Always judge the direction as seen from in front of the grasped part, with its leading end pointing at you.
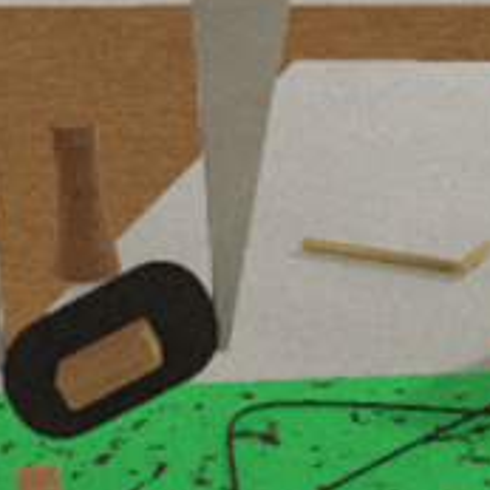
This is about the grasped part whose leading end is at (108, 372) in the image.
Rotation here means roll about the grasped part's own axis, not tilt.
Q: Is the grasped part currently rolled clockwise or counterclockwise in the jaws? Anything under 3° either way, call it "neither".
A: Counterclockwise
